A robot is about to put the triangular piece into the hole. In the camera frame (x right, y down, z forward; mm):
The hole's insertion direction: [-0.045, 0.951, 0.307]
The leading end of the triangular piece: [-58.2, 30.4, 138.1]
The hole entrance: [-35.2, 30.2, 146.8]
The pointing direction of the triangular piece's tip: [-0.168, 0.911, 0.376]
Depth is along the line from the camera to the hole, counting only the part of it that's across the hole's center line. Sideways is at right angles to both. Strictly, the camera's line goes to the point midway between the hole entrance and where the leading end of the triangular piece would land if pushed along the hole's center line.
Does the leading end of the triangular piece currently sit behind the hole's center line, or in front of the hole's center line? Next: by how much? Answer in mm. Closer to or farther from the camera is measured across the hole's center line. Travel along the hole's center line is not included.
0 mm

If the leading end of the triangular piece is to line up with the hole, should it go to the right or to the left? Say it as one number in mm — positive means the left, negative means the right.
-25

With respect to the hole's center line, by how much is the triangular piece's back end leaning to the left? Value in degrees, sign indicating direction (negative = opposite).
-5

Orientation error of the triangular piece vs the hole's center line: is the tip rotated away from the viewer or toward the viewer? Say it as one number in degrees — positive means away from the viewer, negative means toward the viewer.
+7
